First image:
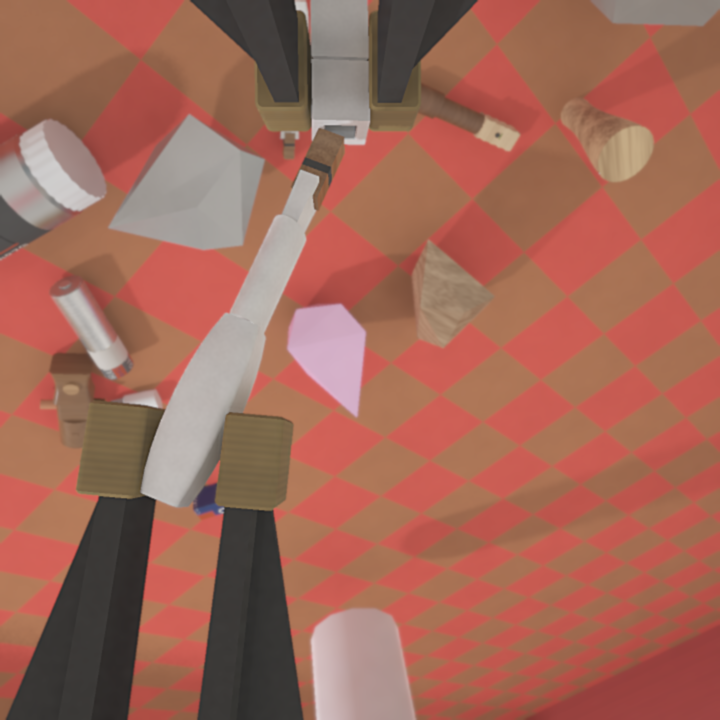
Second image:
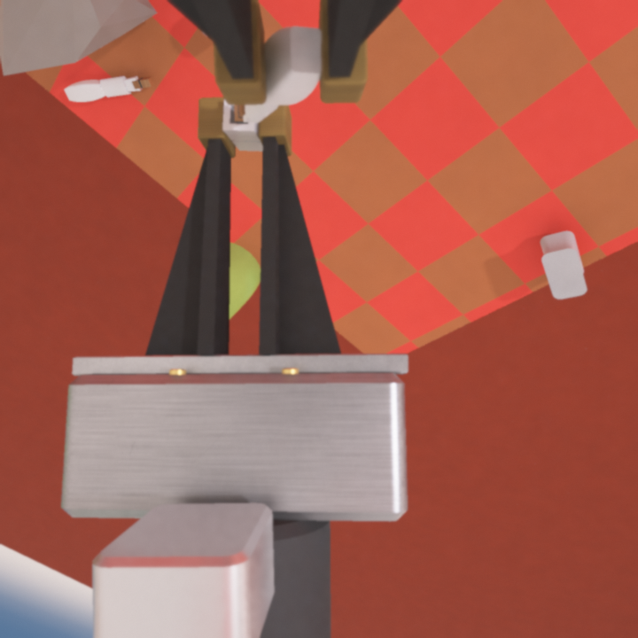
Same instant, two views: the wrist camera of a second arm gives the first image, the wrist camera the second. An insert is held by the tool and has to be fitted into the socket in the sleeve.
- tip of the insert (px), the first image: (332, 140)
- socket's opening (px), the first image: (339, 132)
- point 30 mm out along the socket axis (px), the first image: (342, 290)
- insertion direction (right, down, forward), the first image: [-0.02, -1.00, 0.07]
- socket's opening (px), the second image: (239, 114)
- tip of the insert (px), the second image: (242, 113)
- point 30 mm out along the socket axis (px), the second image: (212, 74)
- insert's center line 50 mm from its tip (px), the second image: (280, 75)
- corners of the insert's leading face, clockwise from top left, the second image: (233, 104), (250, 104), (250, 121), (234, 121)
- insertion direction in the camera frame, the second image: [0.08, -0.01, 1.00]
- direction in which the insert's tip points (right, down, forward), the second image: [-0.32, -0.17, 0.93]
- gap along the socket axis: 1 mm
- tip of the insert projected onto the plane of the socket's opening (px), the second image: (243, 114)
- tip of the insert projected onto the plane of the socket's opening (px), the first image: (332, 132)

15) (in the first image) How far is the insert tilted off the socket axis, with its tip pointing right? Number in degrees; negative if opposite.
23

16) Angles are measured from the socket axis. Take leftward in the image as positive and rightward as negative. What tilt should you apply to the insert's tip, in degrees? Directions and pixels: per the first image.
23°

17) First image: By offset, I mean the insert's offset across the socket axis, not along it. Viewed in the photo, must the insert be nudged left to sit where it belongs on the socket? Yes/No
No

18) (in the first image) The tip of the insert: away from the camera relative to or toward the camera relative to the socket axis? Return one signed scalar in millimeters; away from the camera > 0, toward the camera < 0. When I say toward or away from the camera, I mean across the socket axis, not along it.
0

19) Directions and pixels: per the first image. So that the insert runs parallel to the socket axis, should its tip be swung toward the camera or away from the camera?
toward

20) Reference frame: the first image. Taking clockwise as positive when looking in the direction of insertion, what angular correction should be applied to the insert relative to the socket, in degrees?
6°

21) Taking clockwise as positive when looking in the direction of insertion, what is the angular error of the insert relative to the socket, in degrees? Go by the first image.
-6°

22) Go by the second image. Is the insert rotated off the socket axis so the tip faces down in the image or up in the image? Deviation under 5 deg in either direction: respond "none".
up
